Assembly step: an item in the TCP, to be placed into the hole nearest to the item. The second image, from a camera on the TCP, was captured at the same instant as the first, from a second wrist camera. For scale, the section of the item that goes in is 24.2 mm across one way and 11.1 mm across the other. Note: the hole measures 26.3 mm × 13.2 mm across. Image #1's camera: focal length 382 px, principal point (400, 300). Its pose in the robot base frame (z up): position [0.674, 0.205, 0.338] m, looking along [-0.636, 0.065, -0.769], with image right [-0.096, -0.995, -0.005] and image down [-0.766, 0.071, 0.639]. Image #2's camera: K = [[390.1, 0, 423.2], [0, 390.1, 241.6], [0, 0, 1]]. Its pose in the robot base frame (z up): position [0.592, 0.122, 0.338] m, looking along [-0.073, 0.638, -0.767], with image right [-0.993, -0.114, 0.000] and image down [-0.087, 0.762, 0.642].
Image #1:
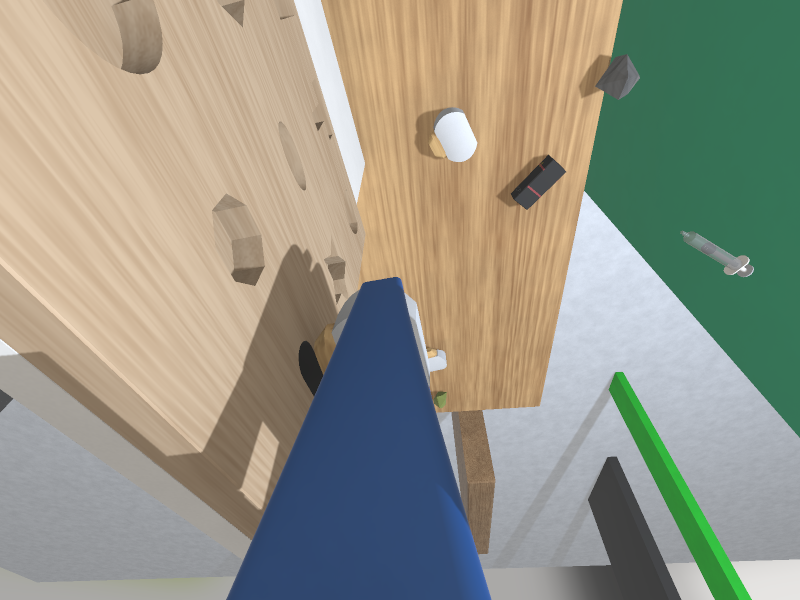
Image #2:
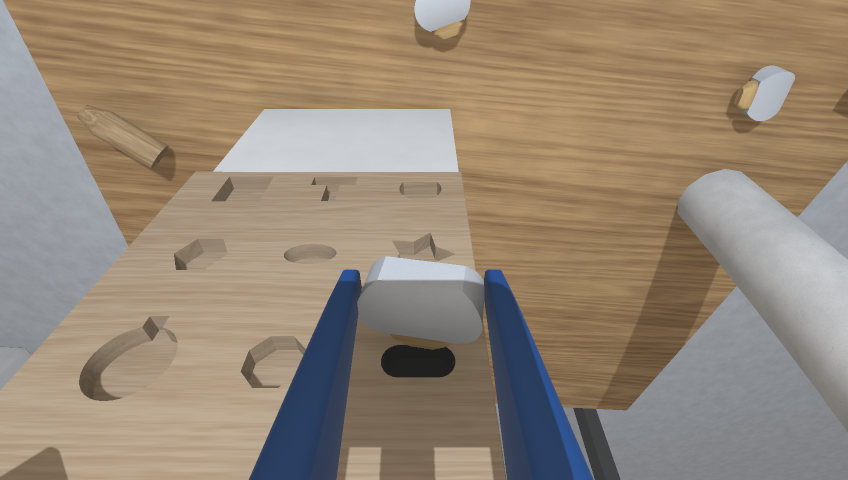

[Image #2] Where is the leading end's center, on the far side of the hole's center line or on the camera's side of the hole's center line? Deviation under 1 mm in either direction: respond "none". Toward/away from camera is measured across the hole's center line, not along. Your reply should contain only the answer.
Far side
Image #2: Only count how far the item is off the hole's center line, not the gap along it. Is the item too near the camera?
No
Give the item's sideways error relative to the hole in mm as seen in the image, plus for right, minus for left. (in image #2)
+1.6 mm
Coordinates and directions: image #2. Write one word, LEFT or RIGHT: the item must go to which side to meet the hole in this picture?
LEFT
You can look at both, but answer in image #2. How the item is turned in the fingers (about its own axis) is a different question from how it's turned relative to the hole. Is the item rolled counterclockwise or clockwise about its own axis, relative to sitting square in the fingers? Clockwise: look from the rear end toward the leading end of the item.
Clockwise
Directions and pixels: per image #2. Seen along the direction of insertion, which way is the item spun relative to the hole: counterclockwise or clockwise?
It's spun clockwise.
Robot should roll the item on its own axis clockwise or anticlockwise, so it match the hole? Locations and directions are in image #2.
anticlockwise
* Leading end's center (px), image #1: (321, 358)
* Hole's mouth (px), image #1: (315, 375)
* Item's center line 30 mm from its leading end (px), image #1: (407, 346)
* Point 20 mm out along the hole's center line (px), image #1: (375, 366)
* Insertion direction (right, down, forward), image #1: [-0.98, 0.16, 0.14]
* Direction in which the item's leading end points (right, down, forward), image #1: [-0.98, 0.15, 0.14]
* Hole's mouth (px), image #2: (418, 360)
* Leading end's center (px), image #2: (422, 340)
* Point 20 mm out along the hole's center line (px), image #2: (417, 324)
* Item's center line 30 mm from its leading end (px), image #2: (422, 284)
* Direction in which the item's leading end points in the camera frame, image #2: [0.00, 0.76, 0.65]
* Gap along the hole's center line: 0.2 mm
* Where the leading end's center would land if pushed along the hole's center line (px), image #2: (422, 340)
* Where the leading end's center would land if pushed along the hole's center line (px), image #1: (320, 358)
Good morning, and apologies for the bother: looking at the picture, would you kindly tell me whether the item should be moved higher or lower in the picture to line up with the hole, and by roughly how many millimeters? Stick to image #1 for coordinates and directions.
Lower, by 5.2 mm
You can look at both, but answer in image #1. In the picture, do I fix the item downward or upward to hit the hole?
Fix it downward in the picture.
